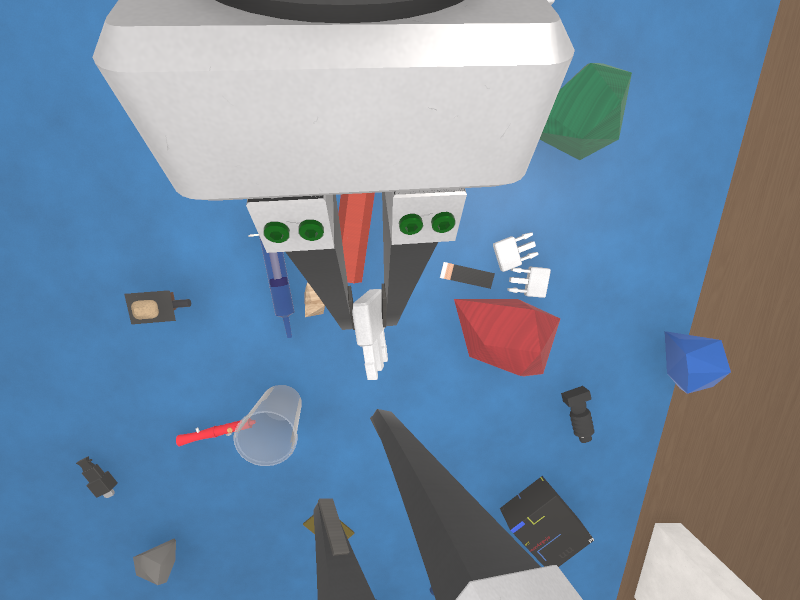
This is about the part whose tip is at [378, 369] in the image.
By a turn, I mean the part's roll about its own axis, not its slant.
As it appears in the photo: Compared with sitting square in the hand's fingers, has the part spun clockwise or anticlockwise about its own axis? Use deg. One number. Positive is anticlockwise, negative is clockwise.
-17.9
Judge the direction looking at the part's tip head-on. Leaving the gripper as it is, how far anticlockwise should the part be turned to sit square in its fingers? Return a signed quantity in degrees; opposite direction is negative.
-17.9
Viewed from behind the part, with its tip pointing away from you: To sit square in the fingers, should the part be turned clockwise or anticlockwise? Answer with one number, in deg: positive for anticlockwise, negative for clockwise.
+17.9
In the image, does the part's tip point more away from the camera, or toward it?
Away
